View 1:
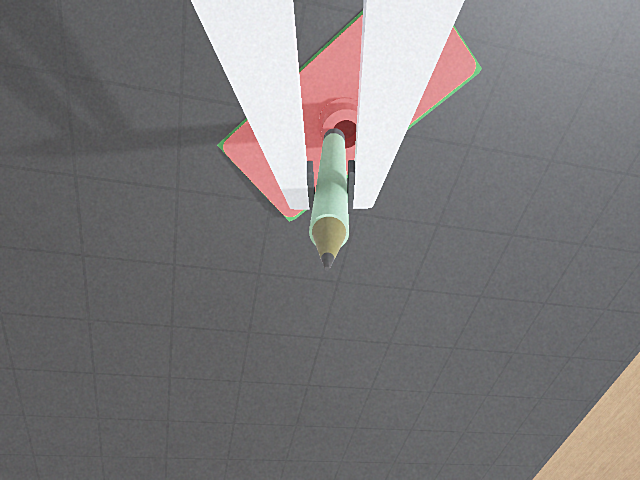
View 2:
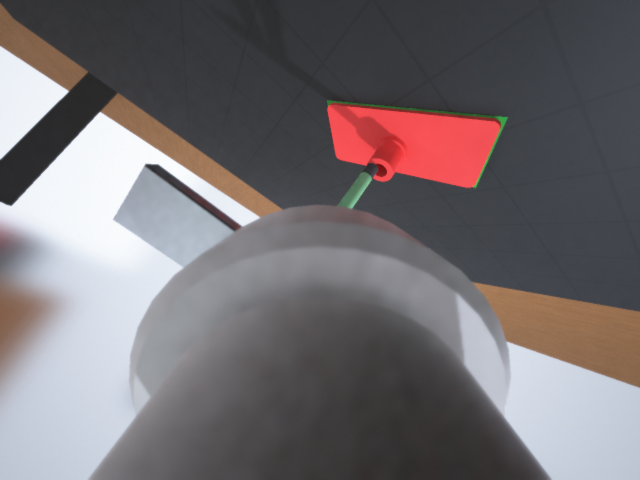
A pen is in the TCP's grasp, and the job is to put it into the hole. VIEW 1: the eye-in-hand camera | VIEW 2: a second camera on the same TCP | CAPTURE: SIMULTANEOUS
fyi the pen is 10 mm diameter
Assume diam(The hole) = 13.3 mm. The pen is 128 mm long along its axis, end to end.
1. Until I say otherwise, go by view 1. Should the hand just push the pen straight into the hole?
Not yet. Shift the pen 0.6 cm to the right and 0.2 cm toward the top of the picture. Then push it straight in.
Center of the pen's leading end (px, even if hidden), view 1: x=334, y=138
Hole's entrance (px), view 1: x=345, y=134
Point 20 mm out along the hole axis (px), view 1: x=347, y=144
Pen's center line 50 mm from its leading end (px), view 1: x=332, y=167
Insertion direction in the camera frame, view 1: [0.02, -0.43, 0.90]
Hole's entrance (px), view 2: x=379, y=170
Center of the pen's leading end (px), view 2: x=372, y=167
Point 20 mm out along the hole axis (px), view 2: x=368, y=187
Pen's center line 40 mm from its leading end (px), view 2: x=349, y=200
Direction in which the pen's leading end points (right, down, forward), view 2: [0.53, -0.75, 0.39]
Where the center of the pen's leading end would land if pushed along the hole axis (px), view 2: x=373, y=166
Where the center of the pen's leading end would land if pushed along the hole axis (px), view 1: x=334, y=138
